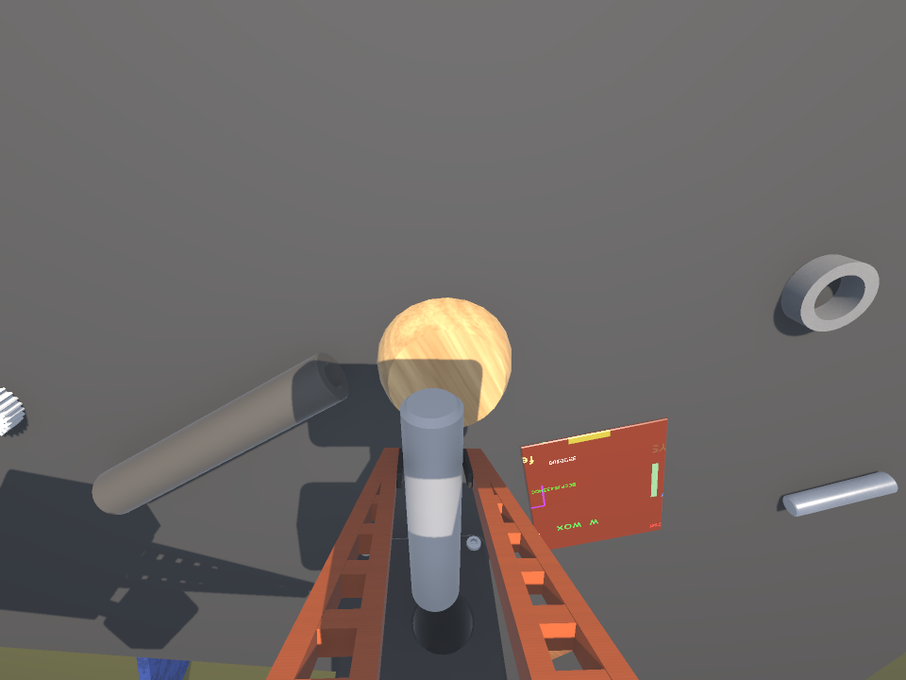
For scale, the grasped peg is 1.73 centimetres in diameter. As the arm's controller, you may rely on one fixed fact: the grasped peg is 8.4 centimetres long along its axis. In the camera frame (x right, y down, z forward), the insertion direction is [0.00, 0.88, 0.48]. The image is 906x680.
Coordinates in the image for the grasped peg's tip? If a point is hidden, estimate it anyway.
(435, 590)

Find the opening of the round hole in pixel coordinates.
(442, 620)

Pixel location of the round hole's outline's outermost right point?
(472, 619)

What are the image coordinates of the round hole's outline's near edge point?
(443, 653)

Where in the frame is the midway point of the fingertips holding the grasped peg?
(432, 454)

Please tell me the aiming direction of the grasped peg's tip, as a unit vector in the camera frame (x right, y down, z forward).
[0.00, 0.88, 0.48]

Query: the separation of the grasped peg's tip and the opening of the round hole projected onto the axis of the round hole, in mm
7 mm

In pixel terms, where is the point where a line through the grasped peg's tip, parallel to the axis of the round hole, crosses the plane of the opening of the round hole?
(435, 600)

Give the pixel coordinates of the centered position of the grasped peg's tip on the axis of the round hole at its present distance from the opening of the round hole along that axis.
(442, 609)

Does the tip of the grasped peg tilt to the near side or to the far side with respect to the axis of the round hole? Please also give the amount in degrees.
0°

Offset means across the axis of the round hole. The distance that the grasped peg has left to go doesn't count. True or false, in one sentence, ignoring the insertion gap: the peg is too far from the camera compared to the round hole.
True, it is too far from the camera.
